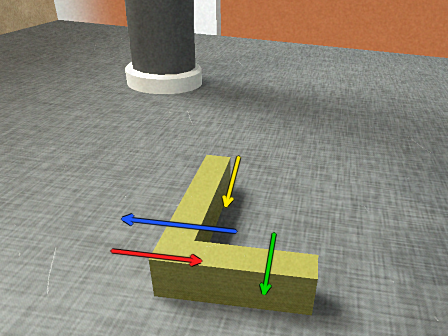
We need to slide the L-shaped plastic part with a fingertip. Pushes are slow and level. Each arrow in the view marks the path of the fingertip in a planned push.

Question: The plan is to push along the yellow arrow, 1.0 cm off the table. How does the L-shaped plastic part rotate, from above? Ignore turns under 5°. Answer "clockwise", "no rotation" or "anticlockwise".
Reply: no rotation
